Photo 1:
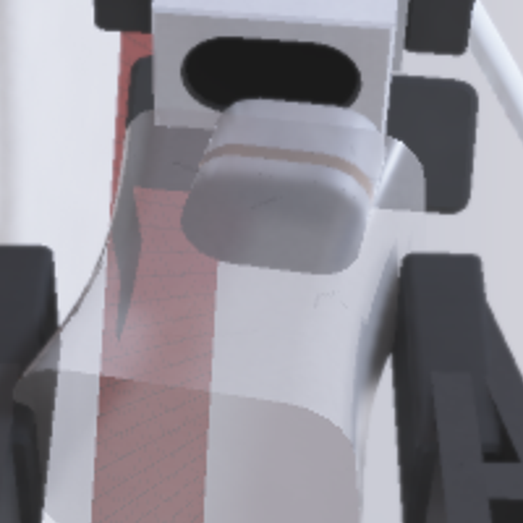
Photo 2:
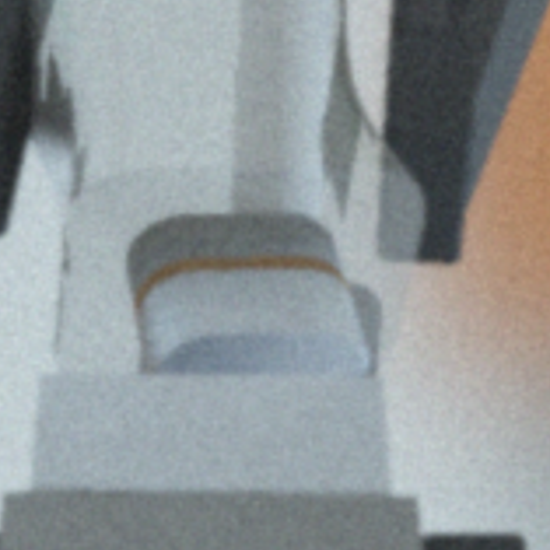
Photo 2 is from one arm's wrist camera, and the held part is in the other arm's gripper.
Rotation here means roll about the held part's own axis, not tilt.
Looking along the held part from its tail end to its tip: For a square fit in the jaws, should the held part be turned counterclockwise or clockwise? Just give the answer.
Clockwise
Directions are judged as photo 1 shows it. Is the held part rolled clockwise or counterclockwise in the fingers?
Counterclockwise
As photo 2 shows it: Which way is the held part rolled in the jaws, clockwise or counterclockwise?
Clockwise
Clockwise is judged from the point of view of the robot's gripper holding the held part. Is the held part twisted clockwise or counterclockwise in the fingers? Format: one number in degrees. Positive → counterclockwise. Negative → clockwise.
+6.0
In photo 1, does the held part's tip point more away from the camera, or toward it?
Away
